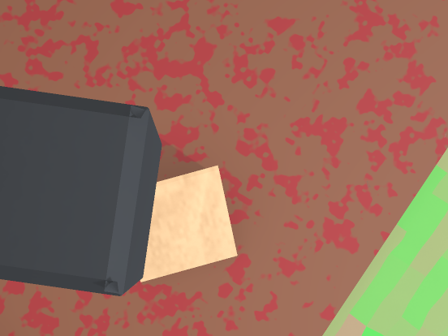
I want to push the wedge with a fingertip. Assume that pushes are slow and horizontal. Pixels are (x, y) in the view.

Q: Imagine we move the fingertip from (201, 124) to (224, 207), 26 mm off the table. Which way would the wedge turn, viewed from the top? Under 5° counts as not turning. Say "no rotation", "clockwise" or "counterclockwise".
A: clockwise

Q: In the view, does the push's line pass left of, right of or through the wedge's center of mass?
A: Right of it

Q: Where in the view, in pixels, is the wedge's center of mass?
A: (174, 216)

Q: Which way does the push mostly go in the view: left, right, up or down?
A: down
